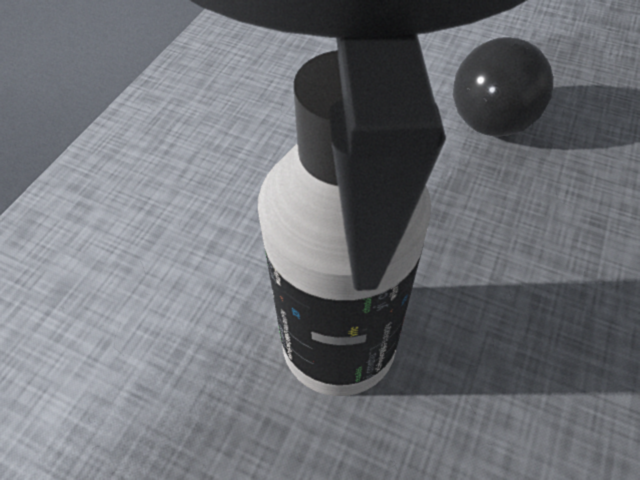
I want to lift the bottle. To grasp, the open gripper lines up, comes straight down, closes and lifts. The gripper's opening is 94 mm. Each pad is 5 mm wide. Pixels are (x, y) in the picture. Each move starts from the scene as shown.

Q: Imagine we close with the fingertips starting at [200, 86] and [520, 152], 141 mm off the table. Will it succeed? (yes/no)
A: yes

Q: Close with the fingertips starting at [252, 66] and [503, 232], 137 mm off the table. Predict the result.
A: It's held firmly, and lifts cleanly.

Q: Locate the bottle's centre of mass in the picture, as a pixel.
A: [341, 271]

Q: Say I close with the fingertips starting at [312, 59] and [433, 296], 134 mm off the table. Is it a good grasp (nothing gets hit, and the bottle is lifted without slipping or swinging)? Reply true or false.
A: true

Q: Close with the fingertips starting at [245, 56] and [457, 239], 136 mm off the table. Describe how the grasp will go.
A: It's held firmly, and lifts cleanly.

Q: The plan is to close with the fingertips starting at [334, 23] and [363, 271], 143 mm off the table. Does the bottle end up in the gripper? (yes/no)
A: yes

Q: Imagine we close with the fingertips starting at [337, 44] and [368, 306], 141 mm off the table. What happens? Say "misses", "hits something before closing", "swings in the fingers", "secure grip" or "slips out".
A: secure grip
